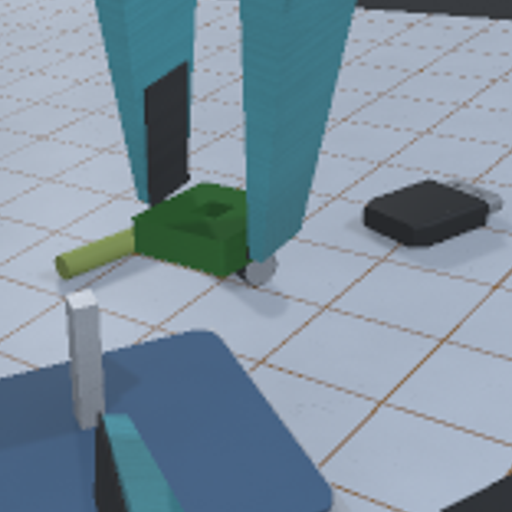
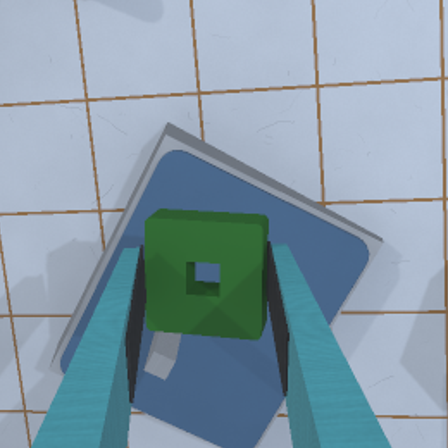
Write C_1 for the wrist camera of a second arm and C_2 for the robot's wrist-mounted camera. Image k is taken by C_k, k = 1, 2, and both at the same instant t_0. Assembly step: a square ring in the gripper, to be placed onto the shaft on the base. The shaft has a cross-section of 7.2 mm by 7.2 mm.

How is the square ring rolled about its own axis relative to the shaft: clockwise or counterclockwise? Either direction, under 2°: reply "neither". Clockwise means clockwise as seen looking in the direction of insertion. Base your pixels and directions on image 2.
Counterclockwise
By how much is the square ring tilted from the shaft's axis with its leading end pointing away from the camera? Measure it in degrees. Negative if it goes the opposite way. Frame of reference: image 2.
3
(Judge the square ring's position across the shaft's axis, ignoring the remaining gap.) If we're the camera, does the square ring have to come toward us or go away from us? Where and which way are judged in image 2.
away from us
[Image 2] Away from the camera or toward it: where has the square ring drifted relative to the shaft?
Toward it
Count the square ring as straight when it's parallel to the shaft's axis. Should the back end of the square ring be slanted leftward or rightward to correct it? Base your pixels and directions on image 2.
It should be slanted rightward.
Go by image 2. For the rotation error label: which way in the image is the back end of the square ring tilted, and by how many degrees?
Left, 10°
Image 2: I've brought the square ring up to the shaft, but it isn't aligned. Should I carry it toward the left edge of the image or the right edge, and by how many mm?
The left edge, 8.7 mm
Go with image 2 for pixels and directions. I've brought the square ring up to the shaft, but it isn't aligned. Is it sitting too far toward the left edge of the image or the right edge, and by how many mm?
The right edge, 8.7 mm
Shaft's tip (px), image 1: (81, 299)
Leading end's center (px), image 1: (214, 244)
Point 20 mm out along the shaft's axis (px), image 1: (77, 236)
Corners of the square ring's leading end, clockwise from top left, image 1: (132, 252), (206, 214), (297, 236), (224, 278)
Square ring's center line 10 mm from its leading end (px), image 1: (212, 210)
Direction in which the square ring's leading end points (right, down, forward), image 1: [0.13, 0.90, 0.41]
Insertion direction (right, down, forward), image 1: [0.08, 0.82, 0.57]
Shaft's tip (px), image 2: (159, 365)
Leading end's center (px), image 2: (211, 266)
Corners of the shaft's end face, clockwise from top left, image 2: (153, 351), (175, 361), (165, 380), (143, 370)
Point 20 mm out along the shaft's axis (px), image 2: (149, 407)
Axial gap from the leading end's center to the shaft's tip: 6.4 mm
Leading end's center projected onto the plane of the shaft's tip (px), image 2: (213, 256)
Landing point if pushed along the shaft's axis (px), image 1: (214, 263)
